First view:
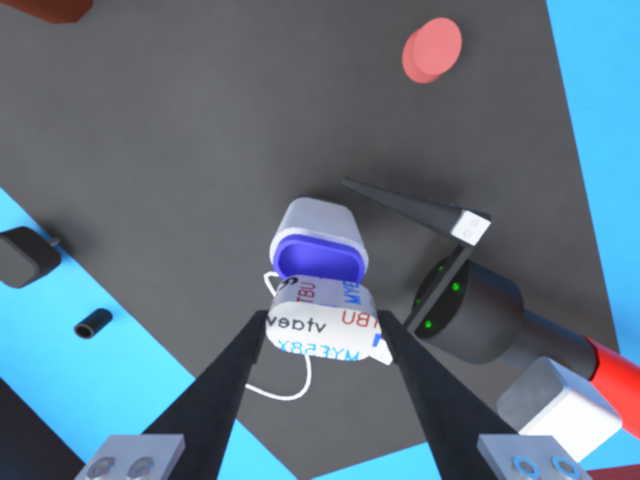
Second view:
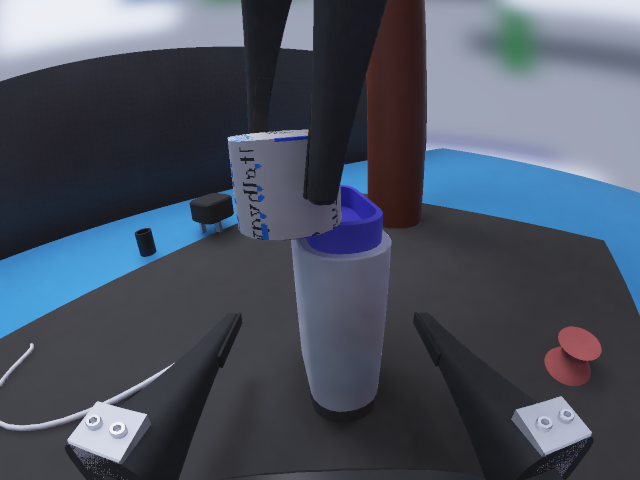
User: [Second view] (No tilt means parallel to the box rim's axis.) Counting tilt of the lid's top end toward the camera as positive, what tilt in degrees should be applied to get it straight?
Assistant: 2°
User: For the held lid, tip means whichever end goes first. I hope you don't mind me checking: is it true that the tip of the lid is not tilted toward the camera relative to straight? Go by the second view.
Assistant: No
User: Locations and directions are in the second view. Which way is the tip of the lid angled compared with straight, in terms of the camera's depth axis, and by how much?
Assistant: Toward the camera, 2°
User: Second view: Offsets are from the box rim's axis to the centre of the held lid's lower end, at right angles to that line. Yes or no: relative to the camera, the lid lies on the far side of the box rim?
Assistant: No
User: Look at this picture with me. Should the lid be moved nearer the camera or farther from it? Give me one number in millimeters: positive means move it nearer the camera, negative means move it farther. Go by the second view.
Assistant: -11 mm
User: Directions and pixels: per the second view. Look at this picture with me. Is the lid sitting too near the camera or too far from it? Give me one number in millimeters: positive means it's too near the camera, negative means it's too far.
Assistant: +11 mm
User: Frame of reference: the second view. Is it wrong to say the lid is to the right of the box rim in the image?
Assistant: Yes
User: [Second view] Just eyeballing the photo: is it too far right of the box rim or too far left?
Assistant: It's too far left.
